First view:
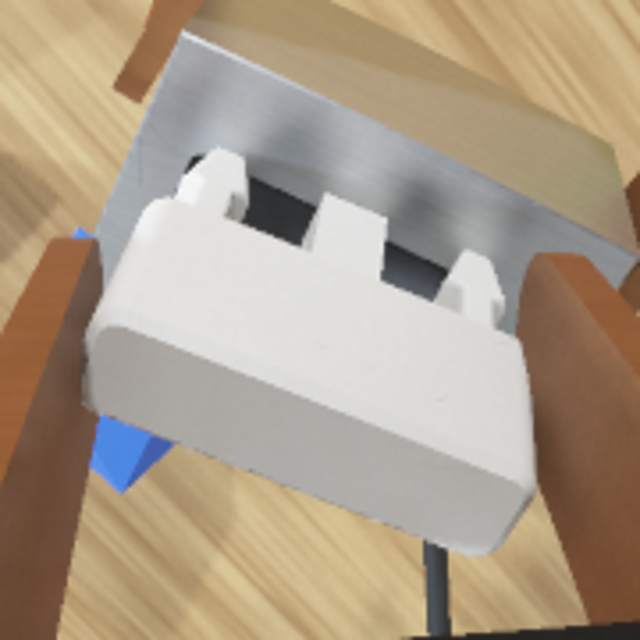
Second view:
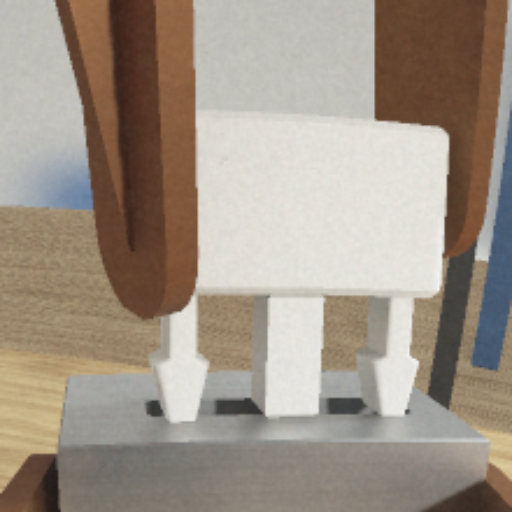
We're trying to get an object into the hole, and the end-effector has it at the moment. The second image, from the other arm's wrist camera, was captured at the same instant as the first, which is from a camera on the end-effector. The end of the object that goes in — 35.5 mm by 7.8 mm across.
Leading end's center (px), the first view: [342, 233]
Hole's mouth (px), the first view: [332, 252]
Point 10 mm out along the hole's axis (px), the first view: [323, 298]
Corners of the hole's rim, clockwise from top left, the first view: [194, 149], [498, 294], [460, 351], [165, 213]
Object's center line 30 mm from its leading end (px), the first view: [313, 388]
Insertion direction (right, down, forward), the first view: [0.15, -0.59, 0.79]
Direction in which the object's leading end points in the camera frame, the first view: [0.15, -0.59, 0.80]
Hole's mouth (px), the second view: [278, 405]
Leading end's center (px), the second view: [283, 409]
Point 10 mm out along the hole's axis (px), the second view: [281, 333]
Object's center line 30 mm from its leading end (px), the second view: [291, 182]
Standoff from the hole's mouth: 0 mm
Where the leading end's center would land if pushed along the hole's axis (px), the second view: [283, 411]
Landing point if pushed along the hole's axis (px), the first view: [342, 232]

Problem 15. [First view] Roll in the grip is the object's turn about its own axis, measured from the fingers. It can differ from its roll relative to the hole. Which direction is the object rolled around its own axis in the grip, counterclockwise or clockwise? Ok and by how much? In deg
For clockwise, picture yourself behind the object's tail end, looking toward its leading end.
Clockwise, 19 deg

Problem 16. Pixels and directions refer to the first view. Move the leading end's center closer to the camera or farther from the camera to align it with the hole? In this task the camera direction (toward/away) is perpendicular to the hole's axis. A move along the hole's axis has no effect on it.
Farther

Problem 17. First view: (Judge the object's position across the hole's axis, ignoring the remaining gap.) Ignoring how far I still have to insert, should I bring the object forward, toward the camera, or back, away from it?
I should bring it back.

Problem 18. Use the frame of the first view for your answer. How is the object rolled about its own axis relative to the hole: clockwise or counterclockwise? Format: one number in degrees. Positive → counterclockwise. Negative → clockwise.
+3
